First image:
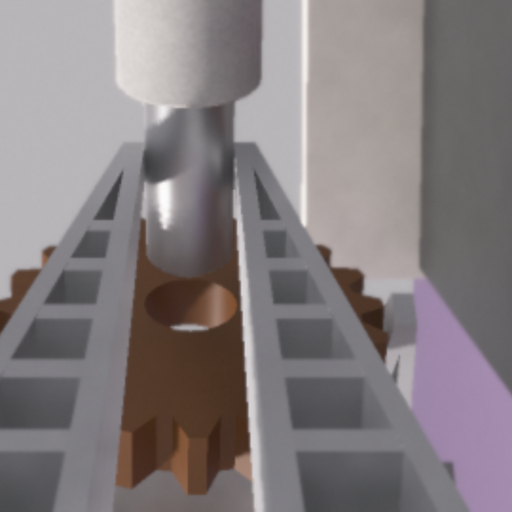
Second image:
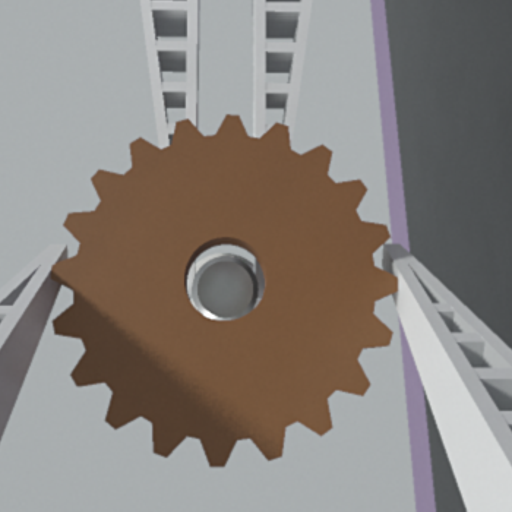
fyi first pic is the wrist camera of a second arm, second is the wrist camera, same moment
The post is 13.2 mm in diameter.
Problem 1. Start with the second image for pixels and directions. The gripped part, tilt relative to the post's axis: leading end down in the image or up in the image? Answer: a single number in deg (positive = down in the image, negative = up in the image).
2
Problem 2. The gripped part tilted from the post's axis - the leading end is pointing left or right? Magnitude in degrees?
1° right
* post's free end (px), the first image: [189, 257]
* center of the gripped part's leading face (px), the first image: [190, 303]
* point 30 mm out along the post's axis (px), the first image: [190, 417]
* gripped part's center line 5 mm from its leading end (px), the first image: [190, 331]
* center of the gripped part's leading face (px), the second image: [226, 283]
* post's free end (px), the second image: [225, 289]
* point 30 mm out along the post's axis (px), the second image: [226, 277]
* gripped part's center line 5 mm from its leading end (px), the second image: [225, 280]
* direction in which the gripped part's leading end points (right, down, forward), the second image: [-0.03, 0.30, 0.95]
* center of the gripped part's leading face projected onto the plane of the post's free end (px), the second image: [225, 286]
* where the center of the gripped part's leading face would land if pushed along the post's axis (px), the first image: [190, 259]
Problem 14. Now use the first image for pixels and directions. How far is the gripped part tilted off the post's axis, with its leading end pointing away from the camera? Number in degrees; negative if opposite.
2
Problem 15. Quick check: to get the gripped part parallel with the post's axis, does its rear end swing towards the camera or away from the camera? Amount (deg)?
2° away
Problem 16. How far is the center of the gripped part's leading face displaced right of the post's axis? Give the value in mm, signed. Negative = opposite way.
0.1
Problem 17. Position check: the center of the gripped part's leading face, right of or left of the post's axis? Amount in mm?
0.1 mm right
